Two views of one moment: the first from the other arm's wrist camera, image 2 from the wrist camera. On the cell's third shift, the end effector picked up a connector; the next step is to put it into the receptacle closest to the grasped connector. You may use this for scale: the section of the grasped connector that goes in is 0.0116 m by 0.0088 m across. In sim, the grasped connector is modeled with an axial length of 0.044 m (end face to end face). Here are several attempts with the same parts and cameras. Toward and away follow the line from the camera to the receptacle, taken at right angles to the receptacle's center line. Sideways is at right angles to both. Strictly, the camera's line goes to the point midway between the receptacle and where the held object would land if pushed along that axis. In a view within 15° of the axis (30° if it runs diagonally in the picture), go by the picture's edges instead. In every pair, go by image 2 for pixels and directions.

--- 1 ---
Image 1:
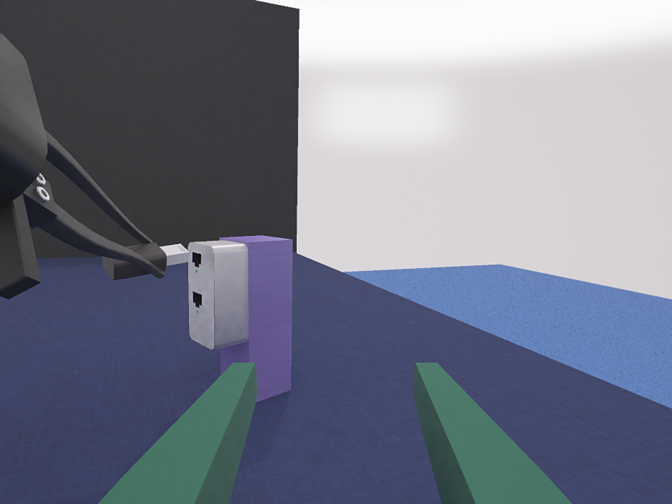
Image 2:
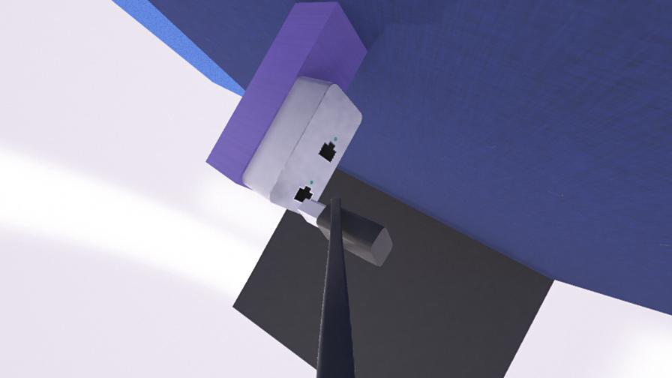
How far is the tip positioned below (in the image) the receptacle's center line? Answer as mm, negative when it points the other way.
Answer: +5.2
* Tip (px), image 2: (306, 210)
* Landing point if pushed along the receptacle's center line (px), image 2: (293, 201)
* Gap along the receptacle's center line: 10.1 mm

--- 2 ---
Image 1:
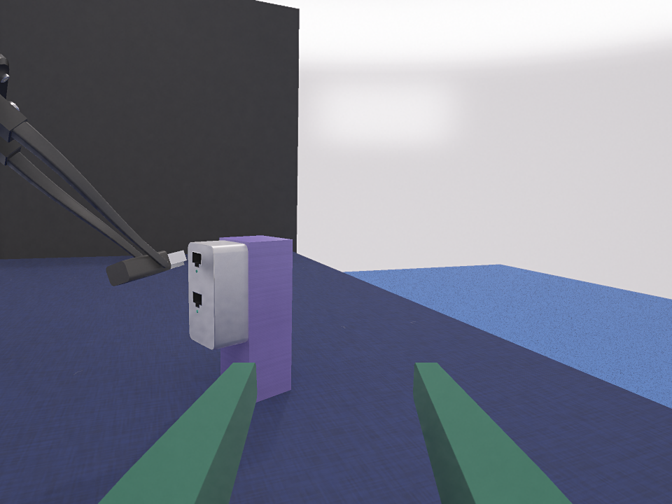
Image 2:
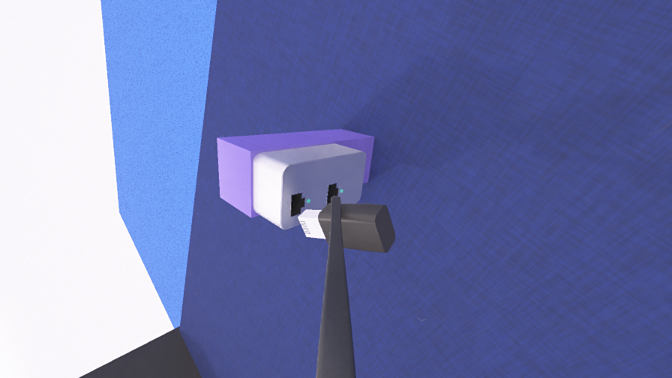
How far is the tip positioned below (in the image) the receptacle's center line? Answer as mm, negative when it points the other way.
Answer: +5.7
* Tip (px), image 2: (305, 223)
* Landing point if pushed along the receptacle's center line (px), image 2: (294, 216)
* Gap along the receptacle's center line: 8.4 mm

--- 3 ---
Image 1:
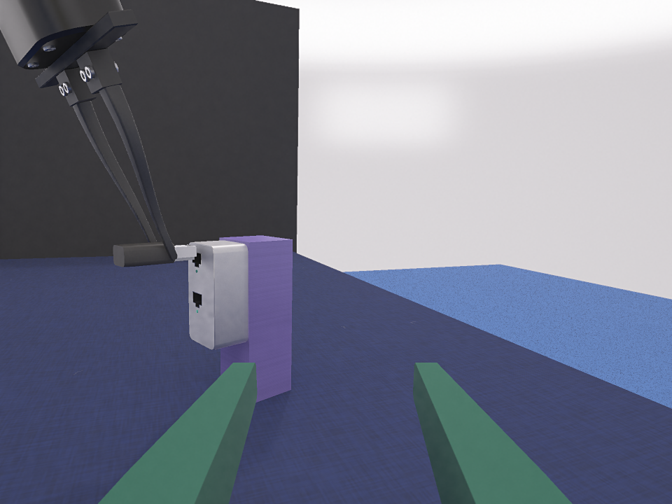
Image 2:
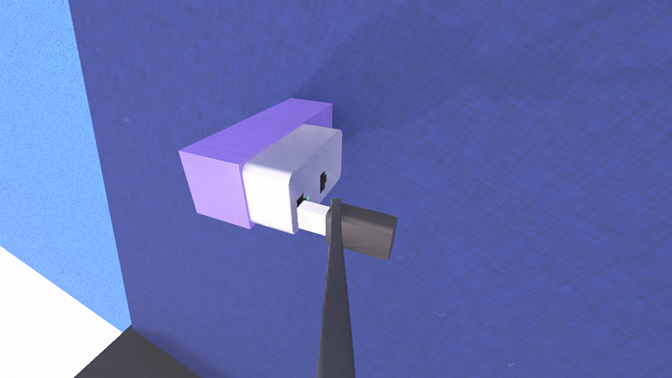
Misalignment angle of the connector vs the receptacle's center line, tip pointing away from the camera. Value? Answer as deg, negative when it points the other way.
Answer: 0
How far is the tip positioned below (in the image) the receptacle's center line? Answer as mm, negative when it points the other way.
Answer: +3.3
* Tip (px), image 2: (301, 214)
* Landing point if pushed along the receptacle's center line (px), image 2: (295, 212)
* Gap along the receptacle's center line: 2.9 mm
